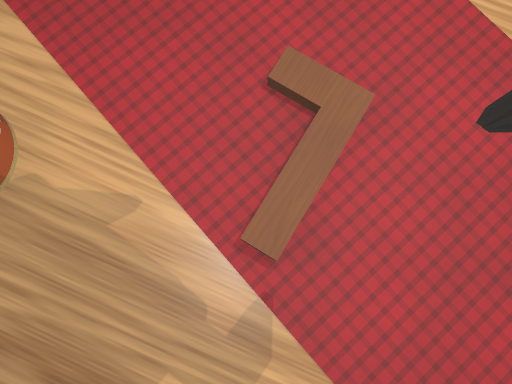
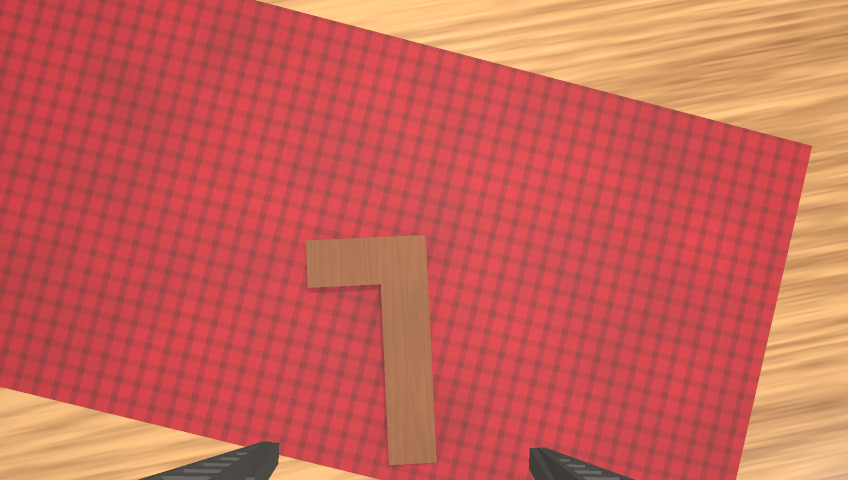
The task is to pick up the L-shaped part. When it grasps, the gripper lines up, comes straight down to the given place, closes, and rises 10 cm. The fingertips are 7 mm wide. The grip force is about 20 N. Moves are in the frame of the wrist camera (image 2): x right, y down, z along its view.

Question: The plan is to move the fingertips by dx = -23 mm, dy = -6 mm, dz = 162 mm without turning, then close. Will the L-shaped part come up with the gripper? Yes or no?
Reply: Yes
